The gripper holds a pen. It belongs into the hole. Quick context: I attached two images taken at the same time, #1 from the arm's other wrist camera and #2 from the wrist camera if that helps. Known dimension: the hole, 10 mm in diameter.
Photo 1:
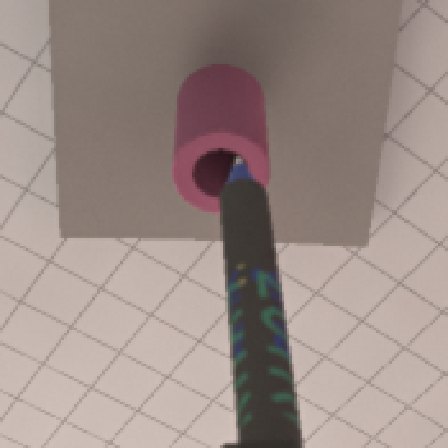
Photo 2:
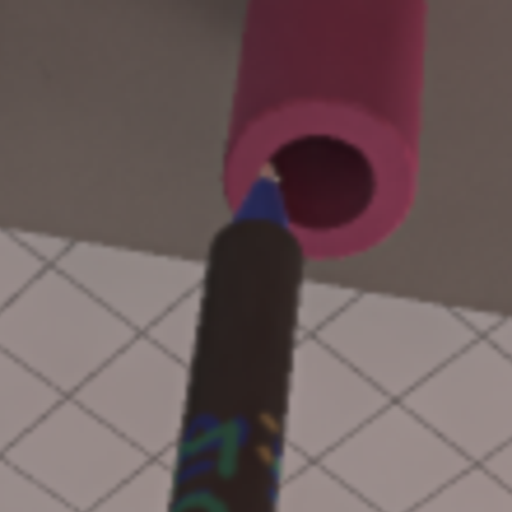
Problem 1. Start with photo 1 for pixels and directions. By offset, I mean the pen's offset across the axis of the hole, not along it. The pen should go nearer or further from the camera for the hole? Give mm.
Further, 5 mm.
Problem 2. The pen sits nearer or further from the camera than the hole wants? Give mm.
Nearer, 5 mm.
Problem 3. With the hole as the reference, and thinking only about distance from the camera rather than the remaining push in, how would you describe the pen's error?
Closer to the camera than the target
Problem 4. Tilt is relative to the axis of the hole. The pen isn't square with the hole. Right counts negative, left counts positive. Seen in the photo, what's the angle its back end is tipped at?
-2°
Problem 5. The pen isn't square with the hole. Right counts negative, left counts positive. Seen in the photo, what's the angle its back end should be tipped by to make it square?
2°
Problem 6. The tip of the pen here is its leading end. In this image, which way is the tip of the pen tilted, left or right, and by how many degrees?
Left, 2 degrees
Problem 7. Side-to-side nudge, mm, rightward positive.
-3 mm
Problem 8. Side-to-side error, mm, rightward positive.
3 mm
